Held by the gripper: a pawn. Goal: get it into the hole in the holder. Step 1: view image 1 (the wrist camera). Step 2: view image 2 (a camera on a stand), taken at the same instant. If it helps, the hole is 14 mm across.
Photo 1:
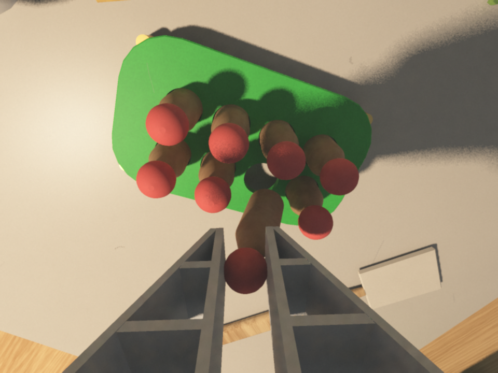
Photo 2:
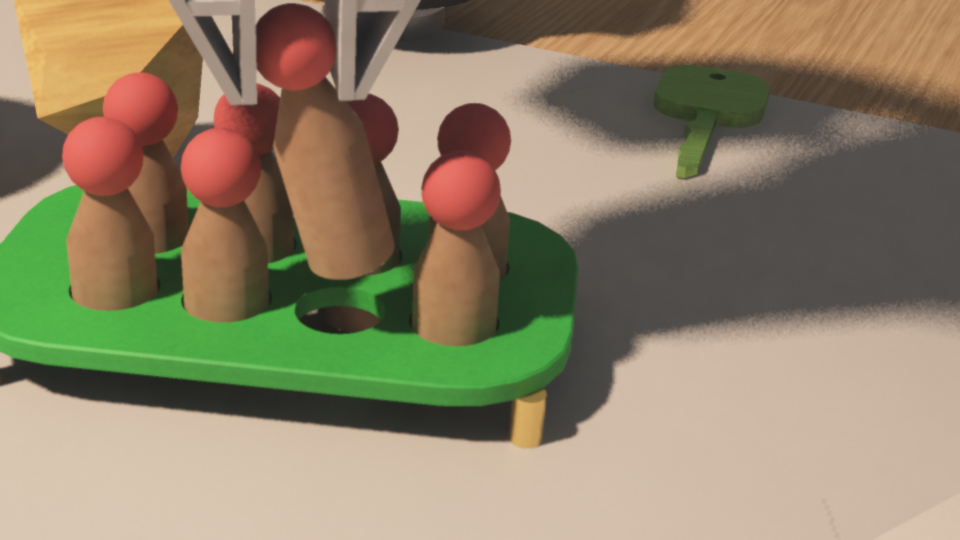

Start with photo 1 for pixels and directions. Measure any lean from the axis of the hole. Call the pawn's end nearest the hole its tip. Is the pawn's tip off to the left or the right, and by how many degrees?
The right, 14.0°
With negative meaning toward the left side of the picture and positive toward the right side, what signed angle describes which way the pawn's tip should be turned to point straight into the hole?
-14.0°
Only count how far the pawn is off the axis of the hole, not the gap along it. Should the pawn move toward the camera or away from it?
toward
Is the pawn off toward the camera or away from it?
away
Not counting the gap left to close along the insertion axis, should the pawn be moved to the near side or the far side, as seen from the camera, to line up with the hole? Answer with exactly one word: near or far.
near
